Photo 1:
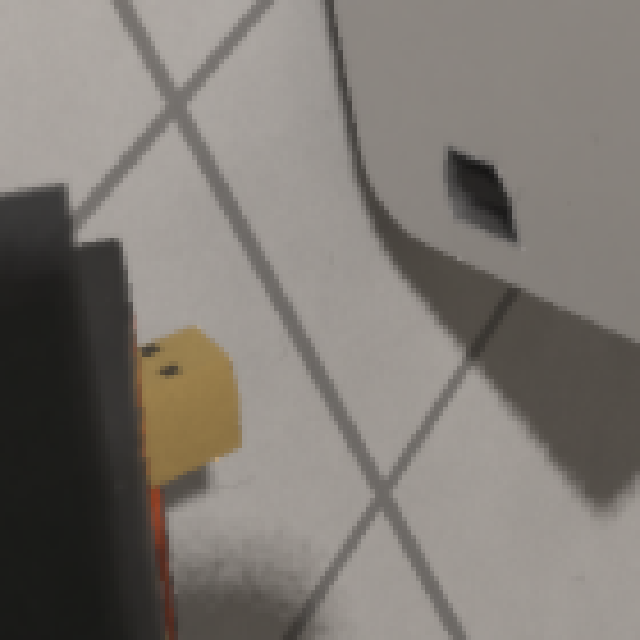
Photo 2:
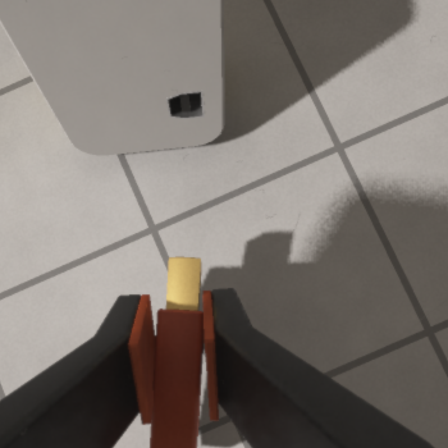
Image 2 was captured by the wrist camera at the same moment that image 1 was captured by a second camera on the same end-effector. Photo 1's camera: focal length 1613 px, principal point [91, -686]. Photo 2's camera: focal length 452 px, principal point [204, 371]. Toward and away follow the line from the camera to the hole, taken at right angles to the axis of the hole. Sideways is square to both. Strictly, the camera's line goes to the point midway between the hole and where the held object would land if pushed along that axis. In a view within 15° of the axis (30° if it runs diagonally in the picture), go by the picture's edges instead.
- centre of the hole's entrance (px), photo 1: [478, 193]

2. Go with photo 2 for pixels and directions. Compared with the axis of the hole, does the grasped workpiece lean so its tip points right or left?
right

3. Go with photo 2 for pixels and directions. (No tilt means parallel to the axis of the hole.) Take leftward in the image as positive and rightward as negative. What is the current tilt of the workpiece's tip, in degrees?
-8°

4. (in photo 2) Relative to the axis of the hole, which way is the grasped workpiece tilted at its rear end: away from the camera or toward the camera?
away

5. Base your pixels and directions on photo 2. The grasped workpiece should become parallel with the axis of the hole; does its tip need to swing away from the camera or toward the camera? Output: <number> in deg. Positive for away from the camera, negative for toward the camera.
8
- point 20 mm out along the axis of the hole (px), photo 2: [192, 185]
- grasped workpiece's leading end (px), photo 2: [185, 260]
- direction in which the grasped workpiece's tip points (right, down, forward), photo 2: [0.06, -1.00, -0.06]
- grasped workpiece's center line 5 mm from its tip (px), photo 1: [168, 400]

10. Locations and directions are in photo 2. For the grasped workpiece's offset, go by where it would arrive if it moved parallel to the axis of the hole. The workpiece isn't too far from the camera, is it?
No, it isn't.

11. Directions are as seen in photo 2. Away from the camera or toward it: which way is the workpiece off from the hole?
toward
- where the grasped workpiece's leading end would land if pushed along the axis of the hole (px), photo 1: [484, 171]
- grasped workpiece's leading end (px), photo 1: [215, 380]
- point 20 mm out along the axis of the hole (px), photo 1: [349, 294]
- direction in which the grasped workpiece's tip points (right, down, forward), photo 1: [0.87, -0.02, 0.50]
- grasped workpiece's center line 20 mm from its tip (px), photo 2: [180, 346]
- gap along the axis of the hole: 38.6 mm
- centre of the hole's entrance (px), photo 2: [185, 106]
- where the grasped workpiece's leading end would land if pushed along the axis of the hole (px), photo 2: [173, 103]

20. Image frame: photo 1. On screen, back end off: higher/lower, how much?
Higher, 12°

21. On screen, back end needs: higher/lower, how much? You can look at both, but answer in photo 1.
Lower, 12°
